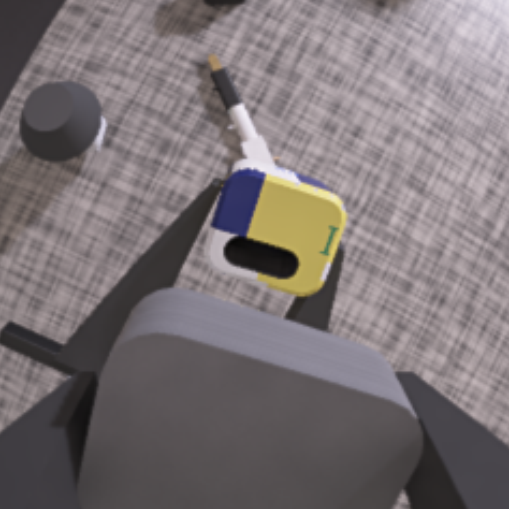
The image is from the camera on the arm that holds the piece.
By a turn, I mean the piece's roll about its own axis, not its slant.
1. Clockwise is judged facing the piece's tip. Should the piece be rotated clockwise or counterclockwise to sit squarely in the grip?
clockwise
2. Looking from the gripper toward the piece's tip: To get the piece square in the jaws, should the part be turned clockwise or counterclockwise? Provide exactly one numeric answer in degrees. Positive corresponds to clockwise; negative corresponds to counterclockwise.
-18
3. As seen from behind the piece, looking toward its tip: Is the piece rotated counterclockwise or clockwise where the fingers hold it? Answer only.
clockwise
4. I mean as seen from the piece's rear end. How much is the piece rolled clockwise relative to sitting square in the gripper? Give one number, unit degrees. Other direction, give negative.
18
